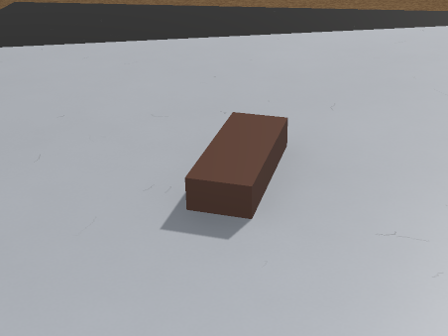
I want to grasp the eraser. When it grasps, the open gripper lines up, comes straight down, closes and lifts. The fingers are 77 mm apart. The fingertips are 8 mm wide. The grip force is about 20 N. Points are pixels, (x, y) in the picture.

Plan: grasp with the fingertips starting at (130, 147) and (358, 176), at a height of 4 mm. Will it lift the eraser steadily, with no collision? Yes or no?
Yes
